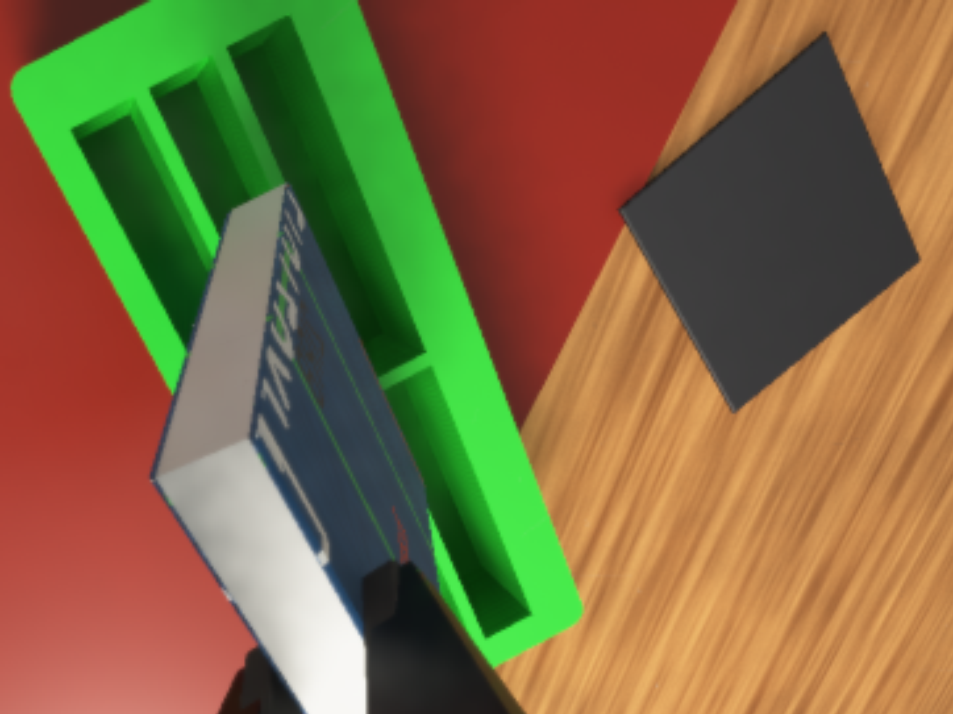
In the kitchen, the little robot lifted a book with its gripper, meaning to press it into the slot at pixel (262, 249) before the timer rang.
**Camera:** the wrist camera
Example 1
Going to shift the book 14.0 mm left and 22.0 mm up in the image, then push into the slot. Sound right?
Not yet. Tilt the book's tail end 12° right and 15° up in the image, pivoting on its leading end. Then make that move, and guide it straight in.
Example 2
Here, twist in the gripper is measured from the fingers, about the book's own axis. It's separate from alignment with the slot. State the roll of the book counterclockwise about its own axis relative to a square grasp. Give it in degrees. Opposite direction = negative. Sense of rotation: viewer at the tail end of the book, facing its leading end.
-14
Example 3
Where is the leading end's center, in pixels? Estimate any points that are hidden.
(334, 357)
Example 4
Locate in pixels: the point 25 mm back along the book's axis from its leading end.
(334, 407)
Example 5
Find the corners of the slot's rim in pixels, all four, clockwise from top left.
(147, 88), (211, 54), (359, 387), (305, 416)
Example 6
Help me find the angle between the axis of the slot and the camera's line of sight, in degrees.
8
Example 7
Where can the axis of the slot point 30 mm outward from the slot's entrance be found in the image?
(284, 255)
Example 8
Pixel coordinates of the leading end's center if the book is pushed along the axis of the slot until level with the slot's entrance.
(325, 351)
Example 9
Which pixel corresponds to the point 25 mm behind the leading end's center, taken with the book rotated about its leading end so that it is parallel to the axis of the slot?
(361, 374)
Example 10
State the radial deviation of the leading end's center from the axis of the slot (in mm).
26.0
